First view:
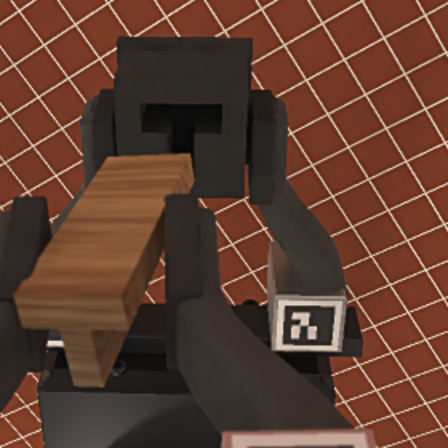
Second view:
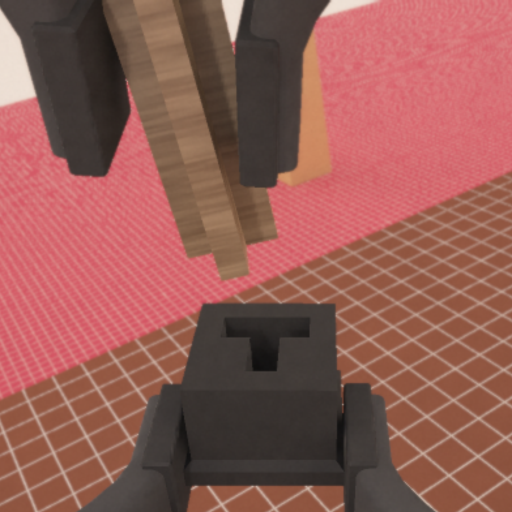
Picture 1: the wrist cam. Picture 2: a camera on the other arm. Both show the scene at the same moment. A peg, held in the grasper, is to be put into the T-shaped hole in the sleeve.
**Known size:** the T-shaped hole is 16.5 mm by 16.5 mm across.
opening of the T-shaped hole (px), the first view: (181, 141)
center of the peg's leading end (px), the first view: (155, 193)
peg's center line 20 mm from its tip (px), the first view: (125, 251)
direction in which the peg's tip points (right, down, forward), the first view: [0.22, -0.45, 0.87]
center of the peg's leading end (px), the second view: (233, 254)
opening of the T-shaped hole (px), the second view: (264, 342)
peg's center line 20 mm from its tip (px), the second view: (199, 136)
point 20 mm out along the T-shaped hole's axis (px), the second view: (258, 246)
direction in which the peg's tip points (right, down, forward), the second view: [0.17, 0.78, 0.60]
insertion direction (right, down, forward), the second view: [-0.01, 0.79, 0.61]
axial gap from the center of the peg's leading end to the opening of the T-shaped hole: 0.019 m
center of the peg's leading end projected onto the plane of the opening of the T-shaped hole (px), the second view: (242, 347)
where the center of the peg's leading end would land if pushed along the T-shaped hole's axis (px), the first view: (161, 147)

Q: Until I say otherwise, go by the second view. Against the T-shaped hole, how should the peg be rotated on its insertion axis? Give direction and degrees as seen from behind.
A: Clockwise 8.4°

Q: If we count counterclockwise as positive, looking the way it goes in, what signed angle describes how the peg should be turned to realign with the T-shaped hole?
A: -8.4°

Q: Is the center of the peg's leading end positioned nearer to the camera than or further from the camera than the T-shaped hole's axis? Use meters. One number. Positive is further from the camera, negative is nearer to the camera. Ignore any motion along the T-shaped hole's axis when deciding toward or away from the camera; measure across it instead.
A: -0.001

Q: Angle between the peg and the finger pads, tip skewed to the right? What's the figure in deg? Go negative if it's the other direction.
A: +13.8

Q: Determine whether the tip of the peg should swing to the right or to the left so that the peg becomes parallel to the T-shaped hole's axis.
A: left

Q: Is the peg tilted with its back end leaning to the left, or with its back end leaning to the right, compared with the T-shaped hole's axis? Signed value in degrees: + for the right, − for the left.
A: -10.0

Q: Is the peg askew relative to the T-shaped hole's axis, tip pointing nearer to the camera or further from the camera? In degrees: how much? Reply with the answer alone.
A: nearer, 1.5°

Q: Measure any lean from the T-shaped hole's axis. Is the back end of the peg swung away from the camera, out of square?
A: Yes

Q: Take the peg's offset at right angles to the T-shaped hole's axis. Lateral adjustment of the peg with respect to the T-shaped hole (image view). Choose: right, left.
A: Right

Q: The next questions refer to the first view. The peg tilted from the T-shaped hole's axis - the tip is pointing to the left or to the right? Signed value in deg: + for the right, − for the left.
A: +10.1

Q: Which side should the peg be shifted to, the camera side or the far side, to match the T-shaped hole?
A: The camera side, 2 mm.

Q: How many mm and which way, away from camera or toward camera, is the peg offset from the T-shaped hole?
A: 2 mm away from the camera.
